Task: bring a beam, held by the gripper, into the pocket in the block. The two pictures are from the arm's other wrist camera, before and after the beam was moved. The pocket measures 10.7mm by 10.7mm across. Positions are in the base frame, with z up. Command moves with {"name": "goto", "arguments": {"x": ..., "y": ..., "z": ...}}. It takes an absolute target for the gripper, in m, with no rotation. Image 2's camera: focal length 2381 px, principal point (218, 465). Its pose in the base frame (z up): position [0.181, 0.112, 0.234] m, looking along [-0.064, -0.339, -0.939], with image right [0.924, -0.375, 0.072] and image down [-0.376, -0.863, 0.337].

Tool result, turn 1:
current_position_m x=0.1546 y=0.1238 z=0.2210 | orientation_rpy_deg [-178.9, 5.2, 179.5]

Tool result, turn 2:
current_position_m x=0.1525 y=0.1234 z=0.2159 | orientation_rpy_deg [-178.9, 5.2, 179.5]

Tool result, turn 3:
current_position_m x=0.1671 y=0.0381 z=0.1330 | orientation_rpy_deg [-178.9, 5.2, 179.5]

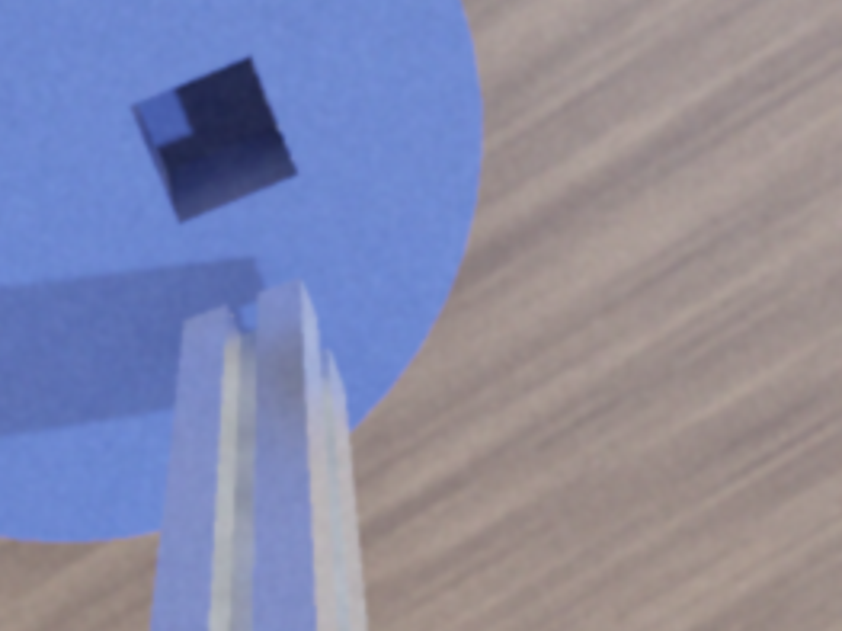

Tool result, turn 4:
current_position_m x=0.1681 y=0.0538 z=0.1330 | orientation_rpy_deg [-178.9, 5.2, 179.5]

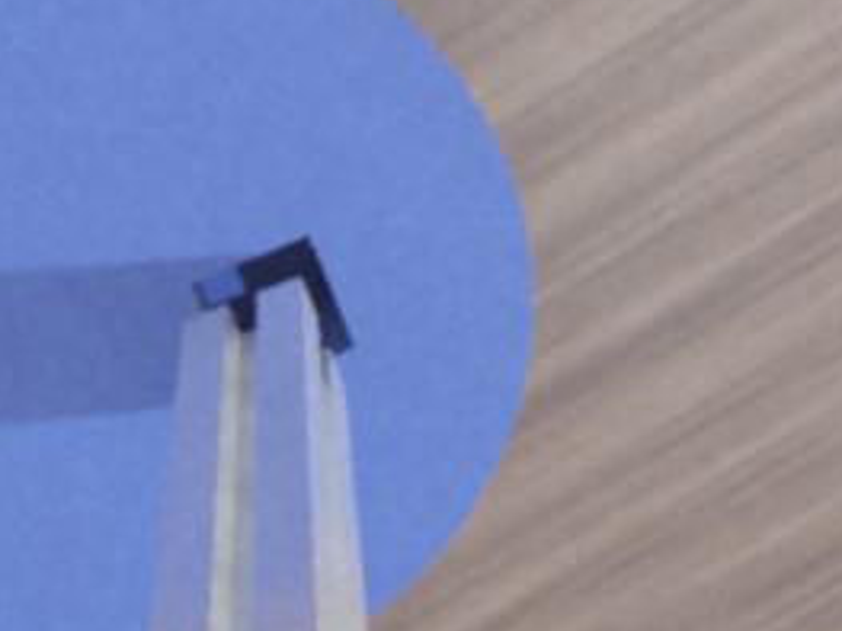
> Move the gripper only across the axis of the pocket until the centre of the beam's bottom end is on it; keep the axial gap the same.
{"name": "goto", "arguments": {"x": 0.1698, "y": 0.0542, "z": 0.1330}}

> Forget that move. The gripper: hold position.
{"name": "goto", "arguments": {"x": 0.1681, "y": 0.0538, "z": 0.1330}}
